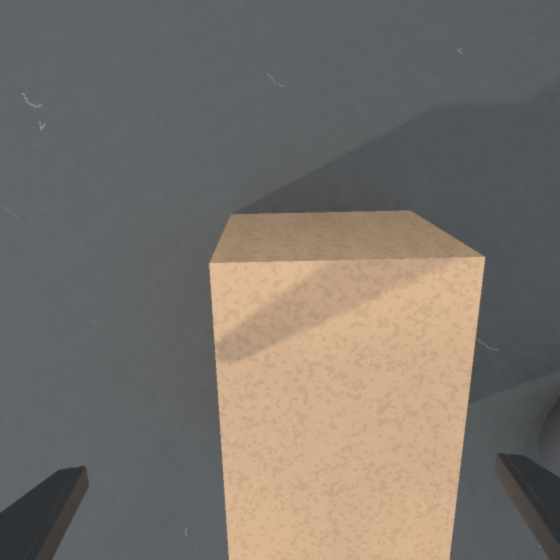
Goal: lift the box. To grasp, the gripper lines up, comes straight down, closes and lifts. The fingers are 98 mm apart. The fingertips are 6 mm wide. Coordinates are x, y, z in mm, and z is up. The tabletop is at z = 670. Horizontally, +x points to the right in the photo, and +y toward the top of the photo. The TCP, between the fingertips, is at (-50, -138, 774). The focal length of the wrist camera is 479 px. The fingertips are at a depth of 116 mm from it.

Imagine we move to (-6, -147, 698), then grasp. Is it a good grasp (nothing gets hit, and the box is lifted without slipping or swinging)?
No.

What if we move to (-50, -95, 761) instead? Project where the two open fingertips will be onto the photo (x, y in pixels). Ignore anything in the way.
(84, 290) and (496, 278)

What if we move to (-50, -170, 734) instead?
(141, 471) and (430, 462)

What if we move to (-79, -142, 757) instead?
(4, 445) and (361, 434)

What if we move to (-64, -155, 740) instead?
(86, 445) and (395, 436)

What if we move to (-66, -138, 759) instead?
(46, 437) and (409, 426)

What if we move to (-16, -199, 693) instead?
(248, 459) and (469, 453)
